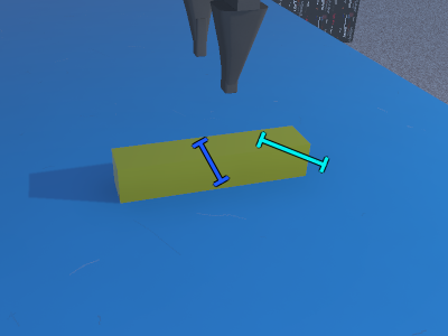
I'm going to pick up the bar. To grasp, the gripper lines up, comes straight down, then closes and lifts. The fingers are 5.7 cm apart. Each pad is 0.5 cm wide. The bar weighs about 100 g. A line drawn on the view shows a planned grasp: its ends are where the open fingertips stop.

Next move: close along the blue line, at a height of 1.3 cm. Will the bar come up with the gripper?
Yes
